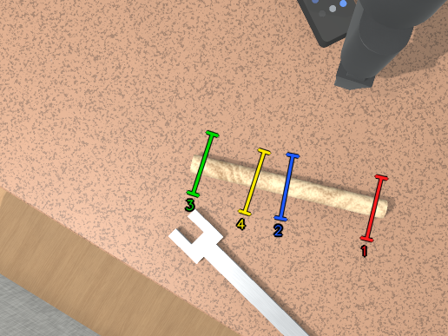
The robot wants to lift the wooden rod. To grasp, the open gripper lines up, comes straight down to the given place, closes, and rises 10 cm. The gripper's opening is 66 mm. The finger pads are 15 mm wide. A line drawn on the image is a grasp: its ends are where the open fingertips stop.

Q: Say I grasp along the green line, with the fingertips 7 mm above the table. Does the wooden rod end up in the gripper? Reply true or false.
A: true
